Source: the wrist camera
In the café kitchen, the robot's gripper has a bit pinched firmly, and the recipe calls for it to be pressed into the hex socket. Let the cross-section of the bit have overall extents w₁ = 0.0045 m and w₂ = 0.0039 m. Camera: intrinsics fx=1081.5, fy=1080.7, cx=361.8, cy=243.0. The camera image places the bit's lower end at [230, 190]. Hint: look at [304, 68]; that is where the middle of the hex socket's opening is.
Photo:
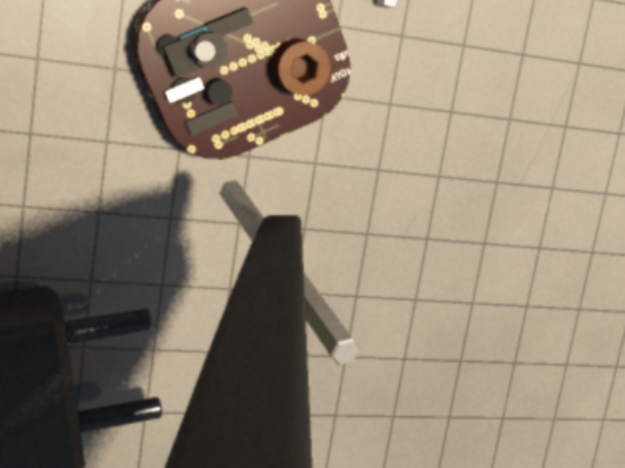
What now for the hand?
Swing the bit's rear end 4° left and 11° toward the top of the picture, pivoting on its leading end. Twist it 15° counterclockwise, as seen from its rear end. Move the bit 17.5 mm right and 19.3 mm toward the top of the picture. Then guide it straight in.
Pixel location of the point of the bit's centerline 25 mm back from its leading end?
[276, 255]
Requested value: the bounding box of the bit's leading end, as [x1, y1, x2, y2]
[219, 179, 242, 201]
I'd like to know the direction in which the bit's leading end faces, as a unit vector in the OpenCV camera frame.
[-0.39, -0.46, 0.80]
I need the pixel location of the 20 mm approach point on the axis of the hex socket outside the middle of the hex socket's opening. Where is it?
[337, 84]
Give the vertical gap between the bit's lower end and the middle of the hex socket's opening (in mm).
11.6
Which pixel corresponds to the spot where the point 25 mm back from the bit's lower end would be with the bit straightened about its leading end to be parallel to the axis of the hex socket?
[265, 228]
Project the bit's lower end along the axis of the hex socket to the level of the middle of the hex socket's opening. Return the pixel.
[217, 175]
